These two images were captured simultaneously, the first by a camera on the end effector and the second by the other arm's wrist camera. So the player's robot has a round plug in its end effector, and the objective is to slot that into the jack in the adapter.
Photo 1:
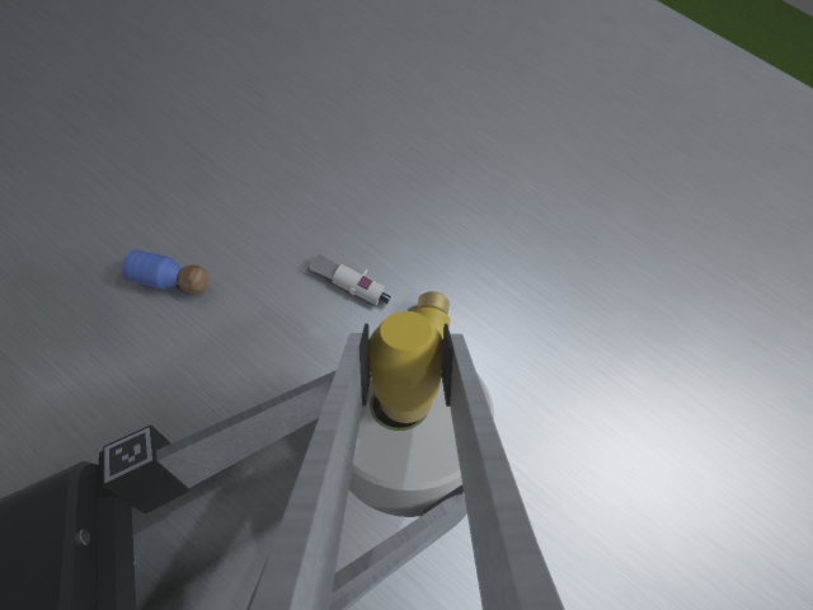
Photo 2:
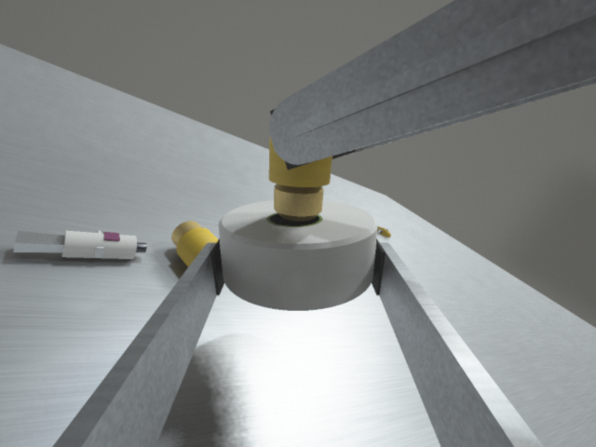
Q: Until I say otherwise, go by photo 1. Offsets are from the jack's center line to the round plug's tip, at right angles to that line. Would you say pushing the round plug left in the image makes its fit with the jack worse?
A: No
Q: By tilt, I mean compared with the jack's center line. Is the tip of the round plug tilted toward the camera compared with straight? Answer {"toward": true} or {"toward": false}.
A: {"toward": false}
